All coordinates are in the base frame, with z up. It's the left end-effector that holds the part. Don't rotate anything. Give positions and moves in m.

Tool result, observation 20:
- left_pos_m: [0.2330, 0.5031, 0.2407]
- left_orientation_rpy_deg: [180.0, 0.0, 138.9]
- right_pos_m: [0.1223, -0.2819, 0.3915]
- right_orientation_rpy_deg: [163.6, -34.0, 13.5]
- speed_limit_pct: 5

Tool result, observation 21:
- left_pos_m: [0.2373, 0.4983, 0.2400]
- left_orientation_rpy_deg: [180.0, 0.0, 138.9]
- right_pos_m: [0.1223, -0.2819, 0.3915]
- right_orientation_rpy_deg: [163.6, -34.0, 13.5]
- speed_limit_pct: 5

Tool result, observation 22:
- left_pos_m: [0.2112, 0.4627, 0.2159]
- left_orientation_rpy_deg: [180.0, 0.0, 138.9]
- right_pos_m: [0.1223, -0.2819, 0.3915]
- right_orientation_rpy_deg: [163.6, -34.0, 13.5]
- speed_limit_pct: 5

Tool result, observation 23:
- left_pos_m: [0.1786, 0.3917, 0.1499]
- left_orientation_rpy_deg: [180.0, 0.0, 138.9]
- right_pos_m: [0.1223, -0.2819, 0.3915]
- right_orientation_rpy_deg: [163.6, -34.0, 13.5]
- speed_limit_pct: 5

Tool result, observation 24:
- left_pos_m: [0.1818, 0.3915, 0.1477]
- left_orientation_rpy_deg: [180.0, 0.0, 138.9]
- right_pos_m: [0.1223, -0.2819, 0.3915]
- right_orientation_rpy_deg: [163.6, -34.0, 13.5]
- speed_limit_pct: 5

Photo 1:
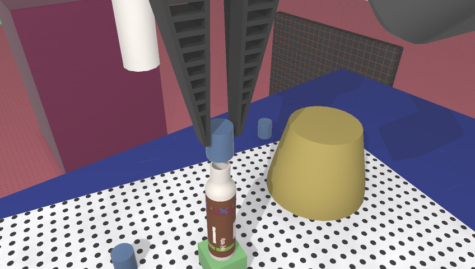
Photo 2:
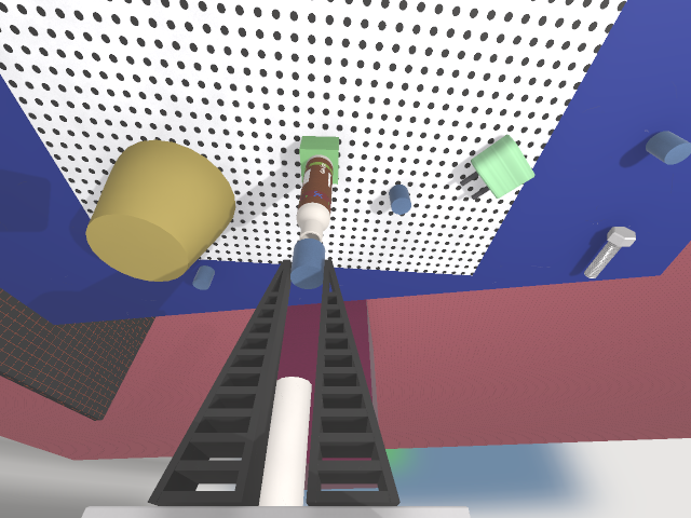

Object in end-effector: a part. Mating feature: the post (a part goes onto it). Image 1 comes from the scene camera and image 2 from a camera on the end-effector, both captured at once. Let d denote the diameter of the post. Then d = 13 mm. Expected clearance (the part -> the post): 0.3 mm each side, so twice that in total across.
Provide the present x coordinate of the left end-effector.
0.1818
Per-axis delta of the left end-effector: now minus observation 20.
[-0.0512, -0.1116, -0.0930]
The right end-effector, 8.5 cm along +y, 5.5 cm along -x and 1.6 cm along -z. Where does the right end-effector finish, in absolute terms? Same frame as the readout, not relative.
[0.0673, -0.1969, 0.3755]
